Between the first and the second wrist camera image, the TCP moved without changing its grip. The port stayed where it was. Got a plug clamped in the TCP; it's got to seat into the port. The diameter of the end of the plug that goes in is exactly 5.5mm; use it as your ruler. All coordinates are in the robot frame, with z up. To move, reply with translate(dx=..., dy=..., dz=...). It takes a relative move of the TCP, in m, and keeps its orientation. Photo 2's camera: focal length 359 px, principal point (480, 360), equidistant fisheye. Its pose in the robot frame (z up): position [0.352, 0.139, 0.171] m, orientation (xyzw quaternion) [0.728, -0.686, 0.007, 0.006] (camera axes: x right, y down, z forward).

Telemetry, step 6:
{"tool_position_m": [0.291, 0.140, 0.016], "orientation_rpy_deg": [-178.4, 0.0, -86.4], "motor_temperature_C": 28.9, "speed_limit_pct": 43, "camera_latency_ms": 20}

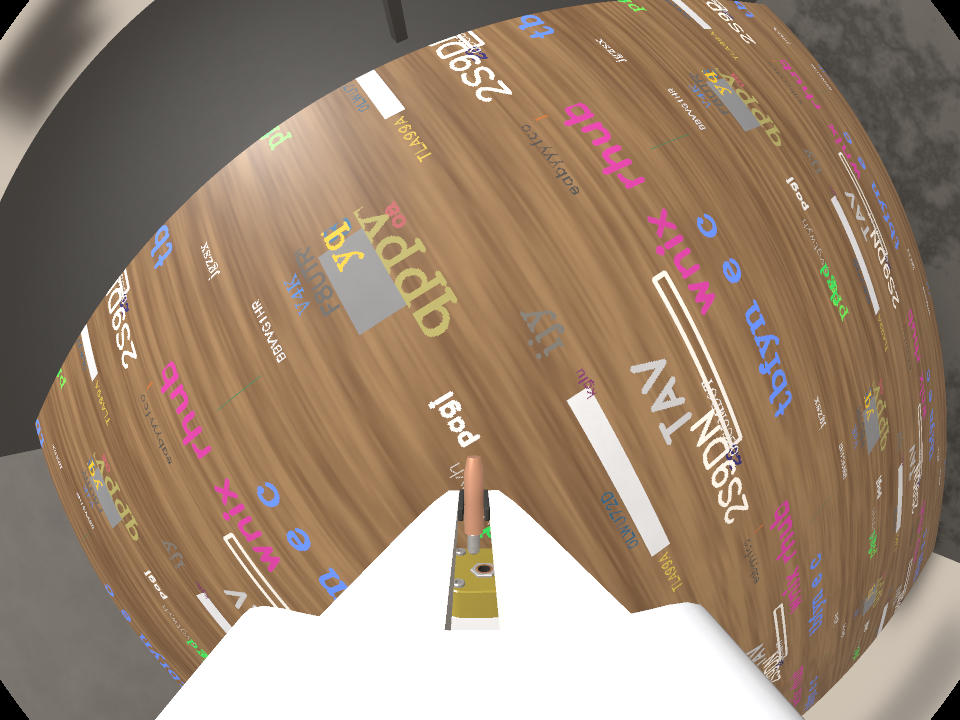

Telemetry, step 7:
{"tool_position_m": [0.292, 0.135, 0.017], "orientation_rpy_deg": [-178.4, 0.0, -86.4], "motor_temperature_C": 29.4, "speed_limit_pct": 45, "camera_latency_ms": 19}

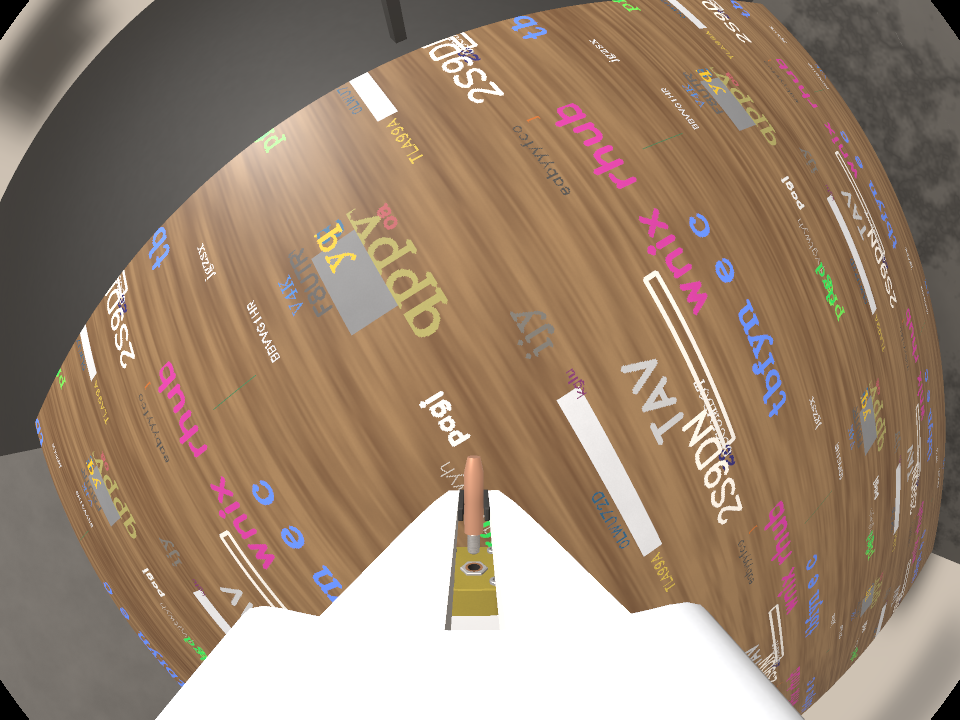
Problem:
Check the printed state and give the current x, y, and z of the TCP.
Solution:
[0.292, 0.135, 0.017]
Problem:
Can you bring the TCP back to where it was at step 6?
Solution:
translate(dx=-0.001, dy=0.005, dz=-0.001)
